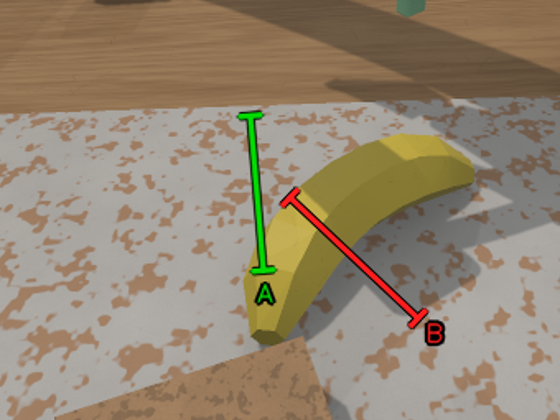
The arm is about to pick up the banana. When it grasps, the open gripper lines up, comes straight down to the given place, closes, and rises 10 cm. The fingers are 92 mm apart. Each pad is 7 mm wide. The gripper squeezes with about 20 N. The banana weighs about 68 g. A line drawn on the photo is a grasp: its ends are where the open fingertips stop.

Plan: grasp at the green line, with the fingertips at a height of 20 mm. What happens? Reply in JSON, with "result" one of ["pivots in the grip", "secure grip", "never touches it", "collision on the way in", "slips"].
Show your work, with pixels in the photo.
Open fingertips: (250, 115) and (263, 270)
Way in: a finger hits the banana at (274, 262).
Answer: {"result": "collision on the way in"}
